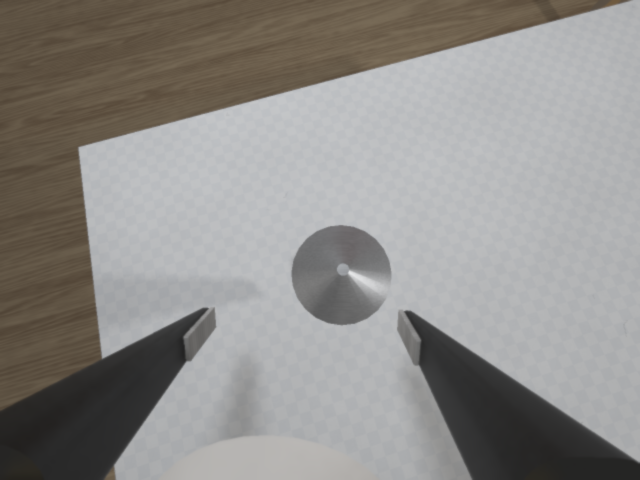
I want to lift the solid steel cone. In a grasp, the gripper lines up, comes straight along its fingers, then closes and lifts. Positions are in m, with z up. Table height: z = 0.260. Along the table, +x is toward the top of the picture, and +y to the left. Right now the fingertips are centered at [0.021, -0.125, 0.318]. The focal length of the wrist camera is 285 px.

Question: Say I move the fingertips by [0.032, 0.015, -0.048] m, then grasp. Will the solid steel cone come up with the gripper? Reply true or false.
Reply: false
